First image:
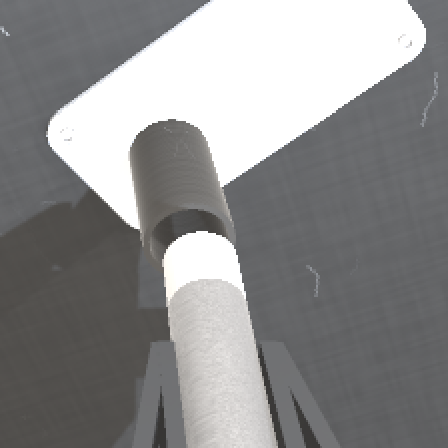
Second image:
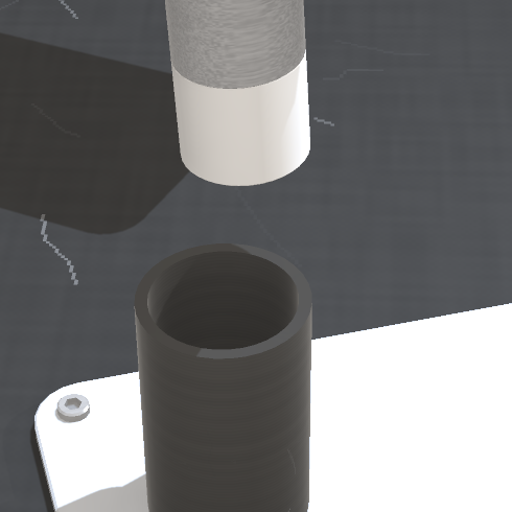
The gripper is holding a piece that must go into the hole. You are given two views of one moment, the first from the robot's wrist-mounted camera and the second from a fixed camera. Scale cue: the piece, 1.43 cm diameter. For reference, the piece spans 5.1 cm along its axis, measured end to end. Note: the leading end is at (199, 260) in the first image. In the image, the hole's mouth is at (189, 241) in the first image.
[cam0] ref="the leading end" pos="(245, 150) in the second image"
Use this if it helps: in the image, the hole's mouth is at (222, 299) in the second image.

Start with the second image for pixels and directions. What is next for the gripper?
Swing the piece's rear end 3° right, pivoting on its leading end. Move the piece 2.8 mm left and 7.5 mm closer to the camera. Then push it straight in.
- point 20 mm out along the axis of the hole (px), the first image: (205, 311)
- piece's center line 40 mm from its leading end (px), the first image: (228, 441)
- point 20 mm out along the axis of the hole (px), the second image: (219, 154)
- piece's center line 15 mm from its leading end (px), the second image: (236, 33)
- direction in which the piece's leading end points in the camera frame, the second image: [0.11, 0.77, 0.63]
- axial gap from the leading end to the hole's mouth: 15.0 mm
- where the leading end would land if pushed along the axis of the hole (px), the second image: (247, 256)
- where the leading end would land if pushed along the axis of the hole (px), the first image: (188, 211)
